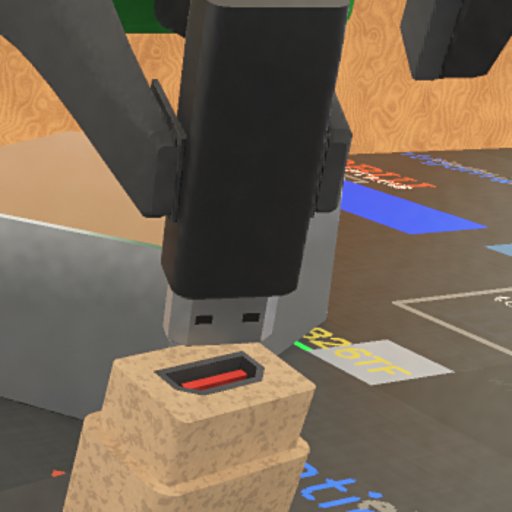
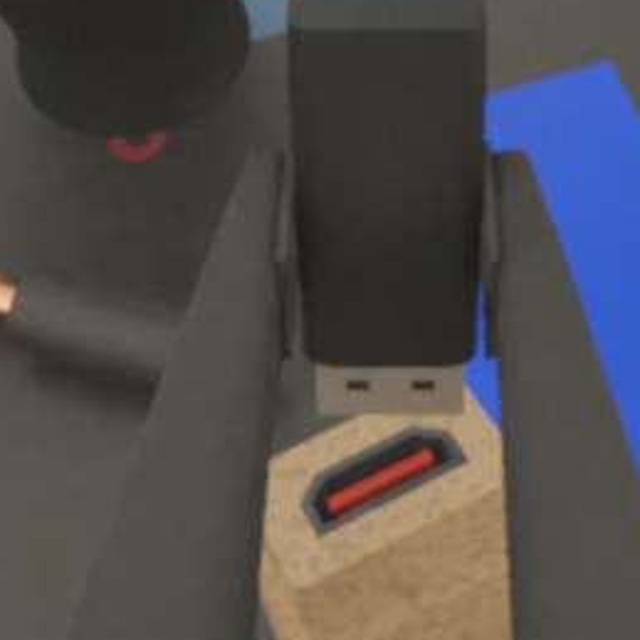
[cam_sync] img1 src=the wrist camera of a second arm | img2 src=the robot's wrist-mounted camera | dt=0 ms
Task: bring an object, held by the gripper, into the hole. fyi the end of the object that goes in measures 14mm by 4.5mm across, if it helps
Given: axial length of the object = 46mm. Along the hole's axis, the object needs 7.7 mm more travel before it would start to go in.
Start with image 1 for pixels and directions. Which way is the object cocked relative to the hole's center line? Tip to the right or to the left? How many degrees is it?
right, 6 degrees
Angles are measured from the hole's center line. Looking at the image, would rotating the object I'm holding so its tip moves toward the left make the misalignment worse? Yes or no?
No
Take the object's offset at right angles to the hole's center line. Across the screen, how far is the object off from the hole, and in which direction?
1.1 mm to the left
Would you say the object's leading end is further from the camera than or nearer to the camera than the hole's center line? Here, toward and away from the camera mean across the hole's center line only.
nearer
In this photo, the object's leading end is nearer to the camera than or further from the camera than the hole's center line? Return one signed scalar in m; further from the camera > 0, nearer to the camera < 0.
-0.0036
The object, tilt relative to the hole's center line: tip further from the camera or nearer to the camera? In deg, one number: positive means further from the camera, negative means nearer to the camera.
8
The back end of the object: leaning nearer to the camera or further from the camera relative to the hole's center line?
nearer
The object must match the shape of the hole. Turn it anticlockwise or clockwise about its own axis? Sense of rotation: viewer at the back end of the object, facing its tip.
anticlockwise
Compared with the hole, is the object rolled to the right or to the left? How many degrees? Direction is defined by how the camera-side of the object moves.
left, 26 degrees
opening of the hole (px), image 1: [216, 374]
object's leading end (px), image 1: [218, 335]
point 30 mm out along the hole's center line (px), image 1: [275, 170]
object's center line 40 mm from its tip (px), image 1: [263, 42]
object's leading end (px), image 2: [391, 400]
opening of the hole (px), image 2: [379, 474]
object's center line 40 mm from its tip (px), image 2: [387, 58]
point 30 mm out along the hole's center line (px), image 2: [322, 266]
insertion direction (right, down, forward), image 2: [0.15, 0.74, 0.65]
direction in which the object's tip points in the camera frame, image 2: [0.00, 0.80, 0.60]
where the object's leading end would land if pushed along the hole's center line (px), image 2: [403, 448]
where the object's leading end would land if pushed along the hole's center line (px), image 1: [204, 384]
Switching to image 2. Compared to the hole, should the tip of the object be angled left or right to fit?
Right.
